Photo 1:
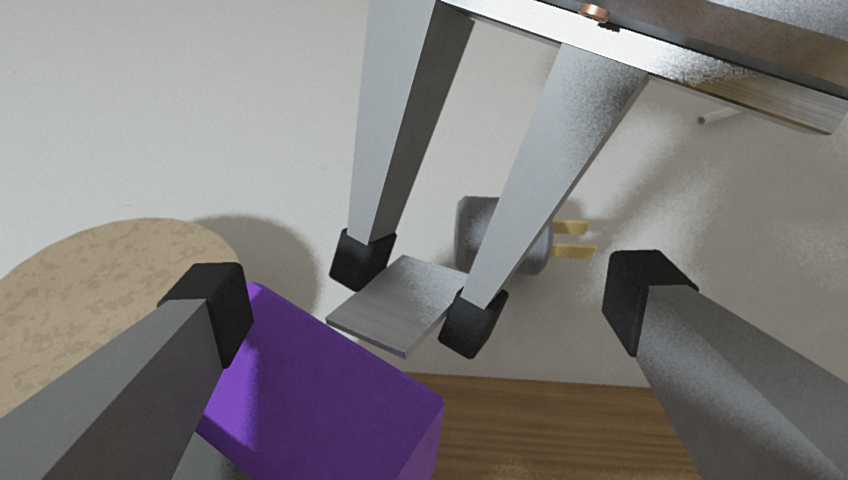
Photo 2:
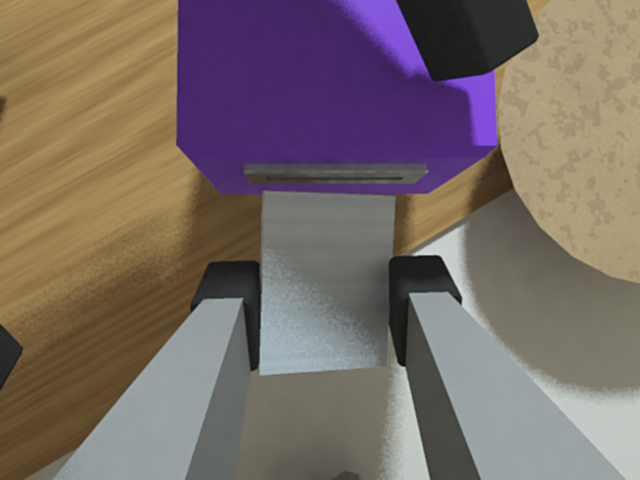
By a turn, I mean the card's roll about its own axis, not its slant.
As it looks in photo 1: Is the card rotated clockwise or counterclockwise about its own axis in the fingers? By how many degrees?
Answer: 17 degrees counterclockwise

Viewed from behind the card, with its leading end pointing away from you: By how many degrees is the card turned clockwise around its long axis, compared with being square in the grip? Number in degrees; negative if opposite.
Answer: +17
